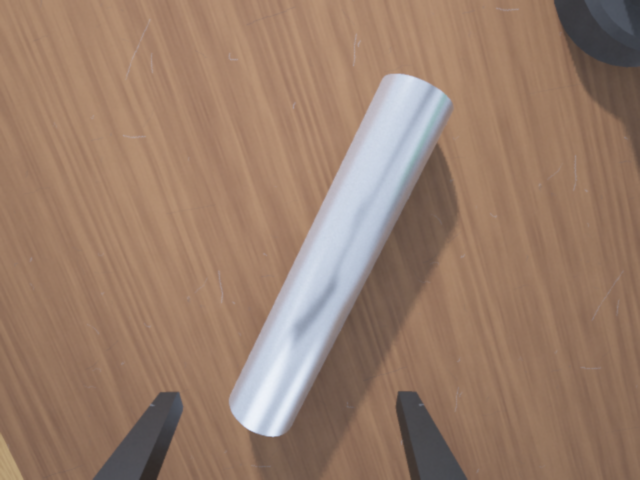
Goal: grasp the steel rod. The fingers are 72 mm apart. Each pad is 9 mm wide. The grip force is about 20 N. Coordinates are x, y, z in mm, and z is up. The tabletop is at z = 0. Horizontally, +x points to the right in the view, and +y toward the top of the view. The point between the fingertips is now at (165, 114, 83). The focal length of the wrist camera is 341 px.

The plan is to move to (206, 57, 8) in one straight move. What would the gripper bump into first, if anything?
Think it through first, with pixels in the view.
Path of the gripper's tip: (289, 398) to (373, 414)
Height above the table: 83 mm to 8 mm
After 63 mm, a finger hits the steel rod at (267, 415).
Answer: The steel rod

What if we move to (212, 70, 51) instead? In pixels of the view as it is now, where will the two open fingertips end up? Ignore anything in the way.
(322, 449) and (483, 448)

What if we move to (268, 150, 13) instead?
(427, 255) and (563, 255)

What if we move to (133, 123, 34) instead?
(154, 320) and (306, 320)

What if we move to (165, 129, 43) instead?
(215, 313) and (377, 313)
